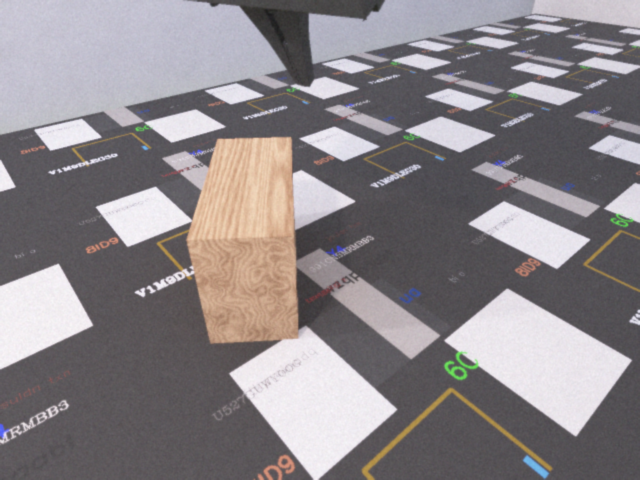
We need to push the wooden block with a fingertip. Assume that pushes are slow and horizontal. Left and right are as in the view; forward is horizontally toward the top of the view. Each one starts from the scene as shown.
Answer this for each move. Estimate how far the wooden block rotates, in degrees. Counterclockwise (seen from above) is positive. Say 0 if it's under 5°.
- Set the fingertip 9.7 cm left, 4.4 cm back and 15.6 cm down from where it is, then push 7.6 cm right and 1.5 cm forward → 33
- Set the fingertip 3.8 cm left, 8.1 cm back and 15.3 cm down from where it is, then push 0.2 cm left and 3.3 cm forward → 0
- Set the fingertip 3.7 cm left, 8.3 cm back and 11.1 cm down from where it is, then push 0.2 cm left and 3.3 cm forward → 0
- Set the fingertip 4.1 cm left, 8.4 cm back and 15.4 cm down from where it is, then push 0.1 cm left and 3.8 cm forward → 0
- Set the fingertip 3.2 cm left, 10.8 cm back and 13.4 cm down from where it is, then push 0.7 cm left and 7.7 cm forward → 0
